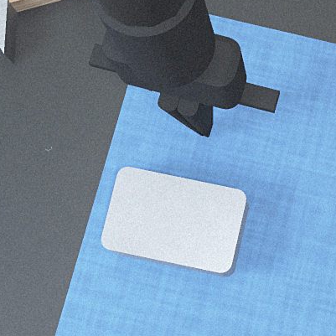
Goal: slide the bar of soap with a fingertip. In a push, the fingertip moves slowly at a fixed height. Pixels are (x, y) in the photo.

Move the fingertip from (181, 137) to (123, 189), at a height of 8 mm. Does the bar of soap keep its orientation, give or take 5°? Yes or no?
No
